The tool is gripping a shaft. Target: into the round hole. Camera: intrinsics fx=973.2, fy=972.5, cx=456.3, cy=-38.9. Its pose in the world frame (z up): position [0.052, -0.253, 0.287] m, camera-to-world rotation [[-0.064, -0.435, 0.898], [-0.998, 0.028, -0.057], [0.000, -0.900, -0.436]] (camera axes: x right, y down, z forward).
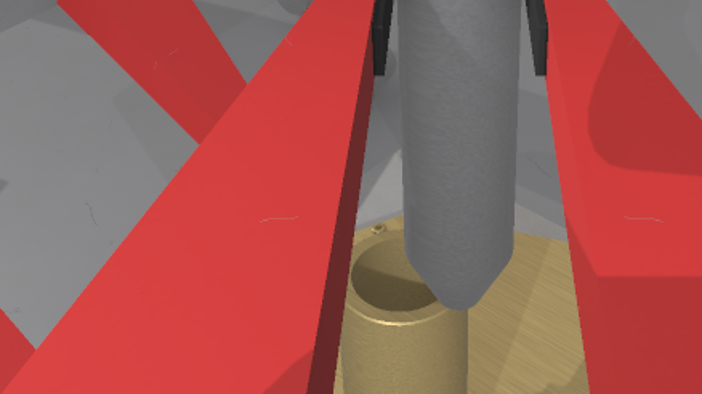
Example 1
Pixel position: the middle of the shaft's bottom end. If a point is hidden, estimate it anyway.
[458, 293]
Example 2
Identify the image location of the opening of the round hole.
[402, 273]
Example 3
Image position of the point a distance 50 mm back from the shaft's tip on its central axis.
[459, 100]
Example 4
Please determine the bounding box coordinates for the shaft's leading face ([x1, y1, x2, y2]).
[437, 277, 480, 310]
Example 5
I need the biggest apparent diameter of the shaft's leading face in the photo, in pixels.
44 px
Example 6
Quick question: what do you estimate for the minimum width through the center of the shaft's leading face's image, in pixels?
32 px
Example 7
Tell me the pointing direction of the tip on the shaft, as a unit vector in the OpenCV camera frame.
[0.00, 0.90, 0.44]
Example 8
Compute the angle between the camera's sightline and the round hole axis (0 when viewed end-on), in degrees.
46°
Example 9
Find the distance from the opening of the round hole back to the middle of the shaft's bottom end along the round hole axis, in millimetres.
3.9 mm
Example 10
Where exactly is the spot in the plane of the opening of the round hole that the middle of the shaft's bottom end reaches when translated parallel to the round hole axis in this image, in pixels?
[458, 307]
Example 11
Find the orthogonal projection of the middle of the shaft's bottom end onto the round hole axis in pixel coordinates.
[401, 260]
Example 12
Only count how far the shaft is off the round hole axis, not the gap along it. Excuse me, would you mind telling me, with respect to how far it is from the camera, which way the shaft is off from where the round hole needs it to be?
Too near the camera
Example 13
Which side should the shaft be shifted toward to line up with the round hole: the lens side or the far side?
the far side
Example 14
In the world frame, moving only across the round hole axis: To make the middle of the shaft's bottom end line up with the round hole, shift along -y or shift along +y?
+y
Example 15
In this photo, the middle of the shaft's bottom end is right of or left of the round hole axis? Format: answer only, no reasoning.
right
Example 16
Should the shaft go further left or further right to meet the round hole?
left
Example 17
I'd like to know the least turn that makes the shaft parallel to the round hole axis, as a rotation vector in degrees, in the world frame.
[0, 0, 0]
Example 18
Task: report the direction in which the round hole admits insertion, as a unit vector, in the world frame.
[0.00, 0.00, -1.00]
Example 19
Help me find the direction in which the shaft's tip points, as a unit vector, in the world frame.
[0.00, 0.00, -1.00]
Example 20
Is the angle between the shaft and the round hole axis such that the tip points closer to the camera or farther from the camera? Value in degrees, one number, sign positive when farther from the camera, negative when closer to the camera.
0
